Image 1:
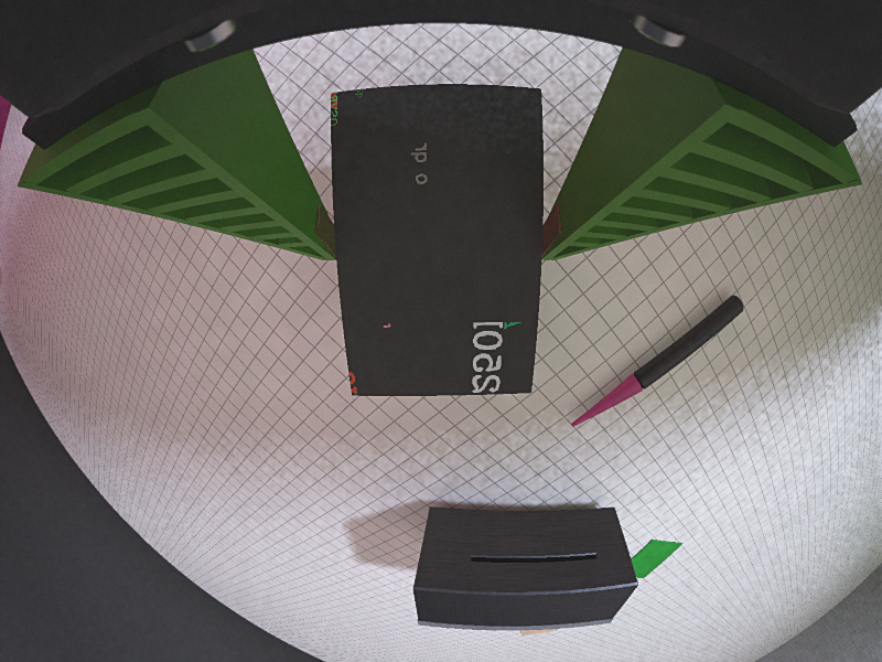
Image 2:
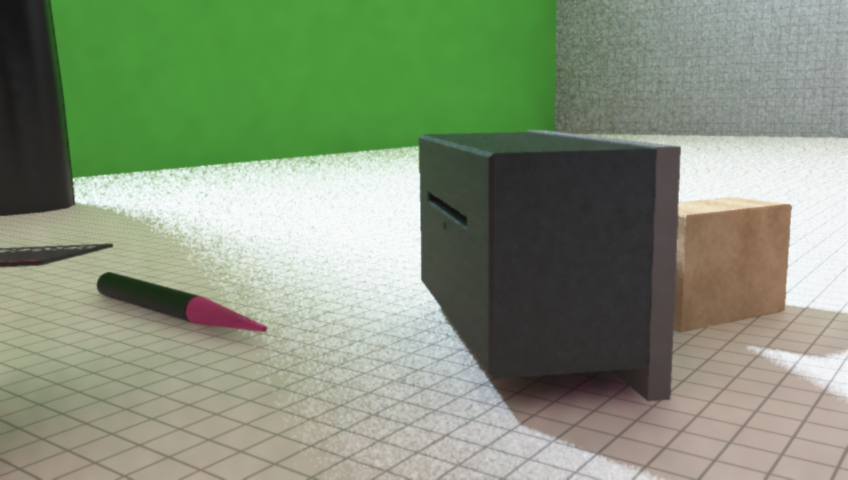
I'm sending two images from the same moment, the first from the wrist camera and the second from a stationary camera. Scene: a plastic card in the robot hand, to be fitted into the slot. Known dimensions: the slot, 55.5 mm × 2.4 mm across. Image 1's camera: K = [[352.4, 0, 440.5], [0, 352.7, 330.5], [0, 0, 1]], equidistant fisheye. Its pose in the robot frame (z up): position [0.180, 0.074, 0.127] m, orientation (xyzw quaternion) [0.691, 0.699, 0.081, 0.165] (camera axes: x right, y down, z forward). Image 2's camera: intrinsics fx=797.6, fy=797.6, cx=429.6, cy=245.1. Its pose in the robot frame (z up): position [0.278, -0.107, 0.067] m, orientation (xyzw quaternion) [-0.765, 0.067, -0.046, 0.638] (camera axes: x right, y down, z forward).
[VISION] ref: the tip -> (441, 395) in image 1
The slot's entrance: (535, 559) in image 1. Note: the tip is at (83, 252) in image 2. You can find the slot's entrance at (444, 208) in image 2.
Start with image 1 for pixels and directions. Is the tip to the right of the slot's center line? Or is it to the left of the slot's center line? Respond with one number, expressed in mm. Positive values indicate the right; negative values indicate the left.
-39
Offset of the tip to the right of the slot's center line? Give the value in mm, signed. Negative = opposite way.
-39
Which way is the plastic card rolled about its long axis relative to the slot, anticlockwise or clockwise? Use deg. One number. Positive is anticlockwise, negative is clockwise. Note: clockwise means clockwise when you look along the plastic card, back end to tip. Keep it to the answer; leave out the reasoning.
+7
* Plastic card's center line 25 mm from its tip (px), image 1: (440, 314)
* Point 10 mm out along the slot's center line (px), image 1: (539, 546)
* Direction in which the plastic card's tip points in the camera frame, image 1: [0.02, 0.94, 0.34]
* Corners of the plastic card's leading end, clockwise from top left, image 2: (44, 259), (111, 243), (112, 247), (45, 264)
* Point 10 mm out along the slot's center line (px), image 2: (408, 209)
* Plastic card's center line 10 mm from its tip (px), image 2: (31, 254)
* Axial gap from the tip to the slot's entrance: 83 mm
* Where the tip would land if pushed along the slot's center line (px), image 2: (477, 235)
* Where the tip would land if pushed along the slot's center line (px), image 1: (444, 555)
